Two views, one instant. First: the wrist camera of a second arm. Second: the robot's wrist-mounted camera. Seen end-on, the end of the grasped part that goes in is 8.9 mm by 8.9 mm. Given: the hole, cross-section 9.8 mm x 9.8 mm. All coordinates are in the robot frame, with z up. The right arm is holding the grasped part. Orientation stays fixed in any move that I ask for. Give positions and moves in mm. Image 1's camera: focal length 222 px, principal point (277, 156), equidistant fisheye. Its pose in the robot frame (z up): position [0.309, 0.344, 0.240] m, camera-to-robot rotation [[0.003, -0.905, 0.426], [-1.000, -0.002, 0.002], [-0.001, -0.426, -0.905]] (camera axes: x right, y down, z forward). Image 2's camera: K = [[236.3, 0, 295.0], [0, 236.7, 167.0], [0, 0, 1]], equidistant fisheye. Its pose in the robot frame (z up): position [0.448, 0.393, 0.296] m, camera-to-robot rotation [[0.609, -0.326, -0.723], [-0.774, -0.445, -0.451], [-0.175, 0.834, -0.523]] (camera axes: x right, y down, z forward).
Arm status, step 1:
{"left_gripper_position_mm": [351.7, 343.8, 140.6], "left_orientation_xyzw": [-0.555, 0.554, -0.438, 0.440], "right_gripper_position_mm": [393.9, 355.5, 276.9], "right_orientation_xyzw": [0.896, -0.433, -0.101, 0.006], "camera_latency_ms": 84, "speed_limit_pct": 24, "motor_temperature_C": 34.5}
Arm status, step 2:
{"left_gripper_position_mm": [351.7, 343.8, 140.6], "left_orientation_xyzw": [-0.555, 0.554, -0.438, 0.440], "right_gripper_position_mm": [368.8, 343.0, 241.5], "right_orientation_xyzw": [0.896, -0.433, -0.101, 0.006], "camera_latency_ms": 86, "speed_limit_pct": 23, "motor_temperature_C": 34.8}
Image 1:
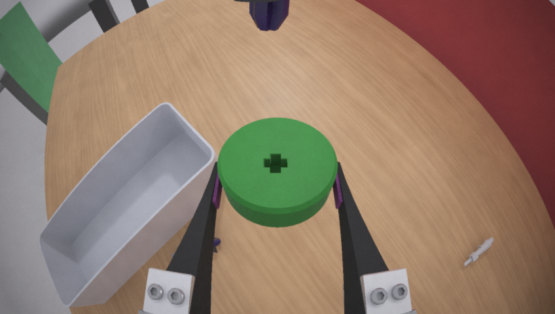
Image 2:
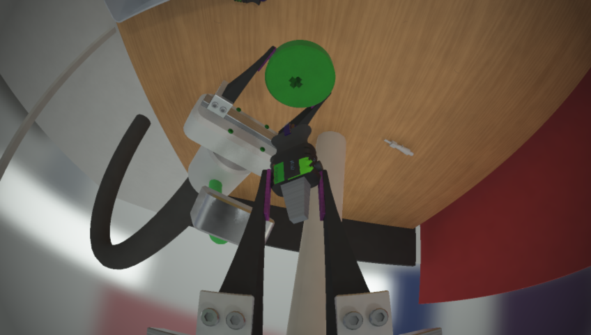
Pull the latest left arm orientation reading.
[-0.555, 0.554, -0.438, 0.440]
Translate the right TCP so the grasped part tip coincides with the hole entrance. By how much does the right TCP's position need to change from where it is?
[-12.6, -1.6, -54.4]
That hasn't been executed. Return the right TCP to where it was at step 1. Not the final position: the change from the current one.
[25.1, 12.5, 35.4]
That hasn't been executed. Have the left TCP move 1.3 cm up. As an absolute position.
[351.7, 343.8, 153.6]
